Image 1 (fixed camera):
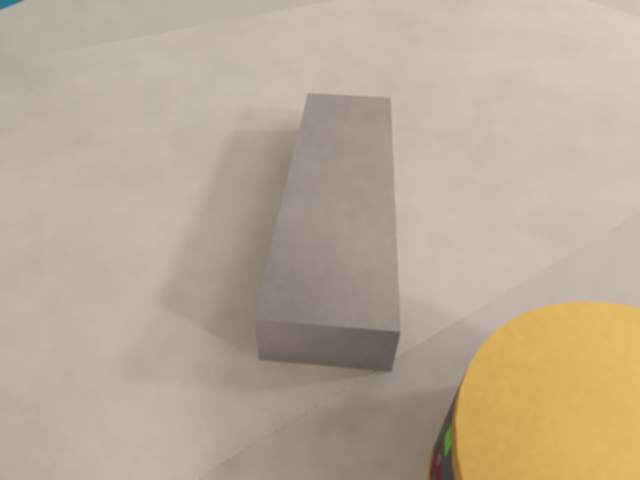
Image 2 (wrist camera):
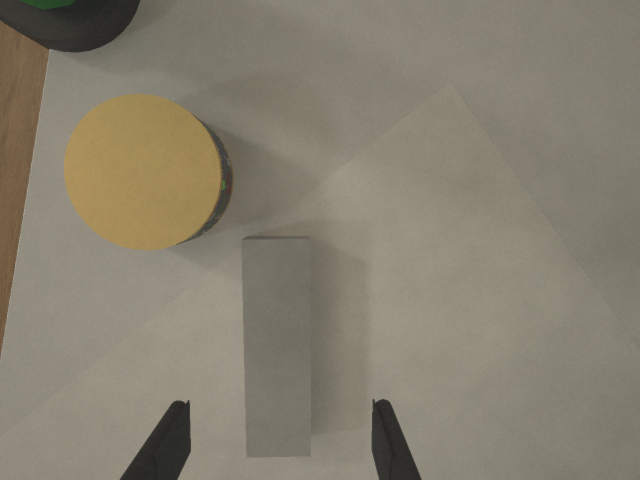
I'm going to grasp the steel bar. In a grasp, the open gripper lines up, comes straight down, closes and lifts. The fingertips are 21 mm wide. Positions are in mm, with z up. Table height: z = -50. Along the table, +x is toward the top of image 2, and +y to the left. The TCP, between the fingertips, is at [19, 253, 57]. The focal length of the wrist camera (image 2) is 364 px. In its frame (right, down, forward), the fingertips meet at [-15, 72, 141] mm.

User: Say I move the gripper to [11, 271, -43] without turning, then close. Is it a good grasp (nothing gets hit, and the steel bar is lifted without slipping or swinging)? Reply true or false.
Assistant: true

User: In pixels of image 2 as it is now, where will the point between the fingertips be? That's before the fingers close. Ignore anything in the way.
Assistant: [265, 344]

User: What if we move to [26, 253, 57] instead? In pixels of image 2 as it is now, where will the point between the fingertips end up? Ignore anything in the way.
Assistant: [281, 407]

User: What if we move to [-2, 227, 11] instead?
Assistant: [337, 407]

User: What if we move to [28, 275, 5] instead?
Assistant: [245, 348]

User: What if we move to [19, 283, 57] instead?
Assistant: [201, 426]
